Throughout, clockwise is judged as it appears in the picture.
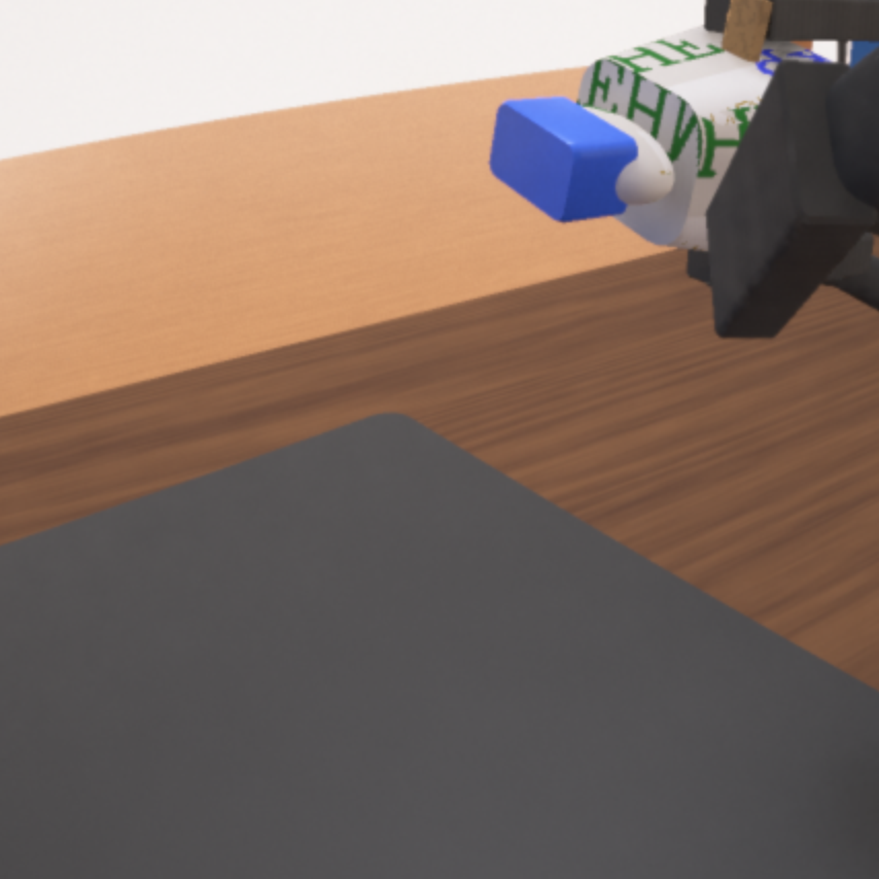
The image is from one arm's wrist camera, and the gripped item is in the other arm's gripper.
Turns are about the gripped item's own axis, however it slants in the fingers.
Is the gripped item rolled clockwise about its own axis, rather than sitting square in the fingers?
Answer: Yes
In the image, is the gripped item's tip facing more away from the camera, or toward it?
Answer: Toward
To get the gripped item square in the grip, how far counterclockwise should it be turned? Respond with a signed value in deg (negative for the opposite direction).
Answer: 12
